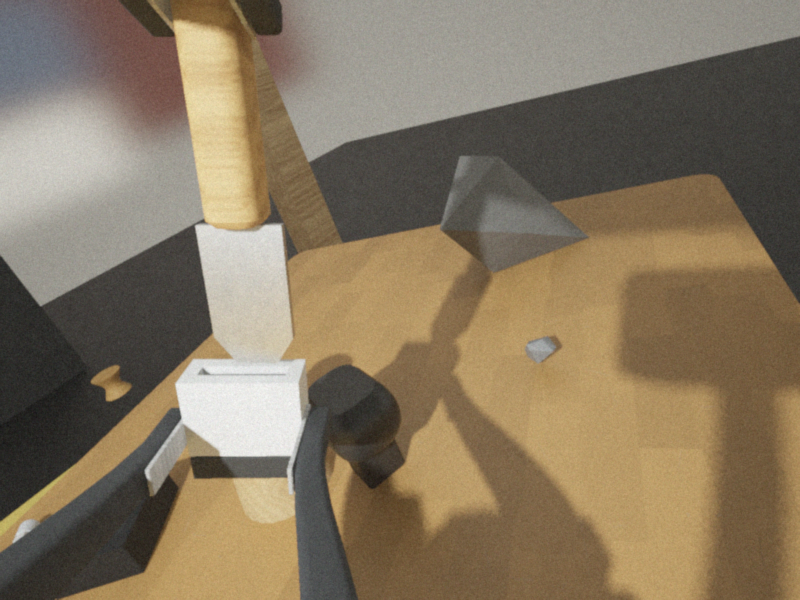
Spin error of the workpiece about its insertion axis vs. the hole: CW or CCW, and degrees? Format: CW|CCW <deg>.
CW 6
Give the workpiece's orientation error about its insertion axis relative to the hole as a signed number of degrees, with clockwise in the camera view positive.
6°
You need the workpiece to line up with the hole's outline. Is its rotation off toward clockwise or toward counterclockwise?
It's off toward clockwise.
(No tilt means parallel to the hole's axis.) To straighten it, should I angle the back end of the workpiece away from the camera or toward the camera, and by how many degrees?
Toward the camera, 2 degrees
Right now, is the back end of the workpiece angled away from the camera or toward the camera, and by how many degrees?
Away from the camera, 2 degrees
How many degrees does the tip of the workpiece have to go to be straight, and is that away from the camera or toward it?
2°, away from the camera
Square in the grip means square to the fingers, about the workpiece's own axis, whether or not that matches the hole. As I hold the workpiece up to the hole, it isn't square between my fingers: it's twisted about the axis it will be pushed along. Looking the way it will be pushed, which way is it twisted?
Clockwise
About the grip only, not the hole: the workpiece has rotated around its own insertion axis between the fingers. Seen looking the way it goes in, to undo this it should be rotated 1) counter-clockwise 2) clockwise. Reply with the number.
1
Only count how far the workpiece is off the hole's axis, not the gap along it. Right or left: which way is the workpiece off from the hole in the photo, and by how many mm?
Right, 4.2 mm
